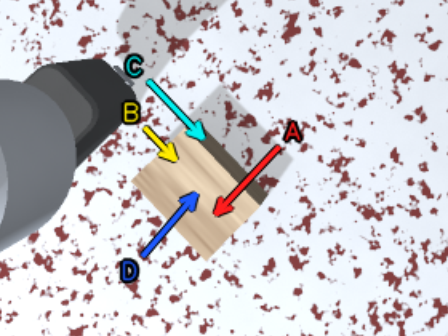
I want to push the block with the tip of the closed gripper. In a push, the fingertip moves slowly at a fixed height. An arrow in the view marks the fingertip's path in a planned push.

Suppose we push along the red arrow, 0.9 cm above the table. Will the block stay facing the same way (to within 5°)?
No
